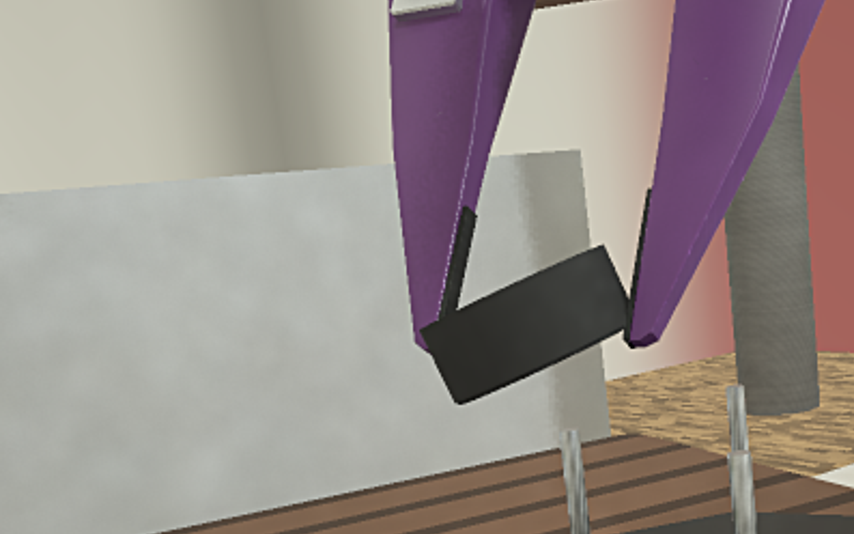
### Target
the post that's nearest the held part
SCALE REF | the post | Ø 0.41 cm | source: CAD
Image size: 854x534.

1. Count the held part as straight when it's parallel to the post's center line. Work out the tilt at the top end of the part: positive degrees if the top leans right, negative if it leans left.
-19°
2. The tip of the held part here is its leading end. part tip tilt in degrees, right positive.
19
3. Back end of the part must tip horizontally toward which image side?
Right
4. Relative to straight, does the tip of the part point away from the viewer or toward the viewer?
toward
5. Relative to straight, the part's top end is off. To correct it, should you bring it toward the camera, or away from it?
toward
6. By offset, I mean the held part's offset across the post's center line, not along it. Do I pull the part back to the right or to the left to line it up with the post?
right
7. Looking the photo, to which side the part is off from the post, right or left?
Left
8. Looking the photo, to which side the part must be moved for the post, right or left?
Right
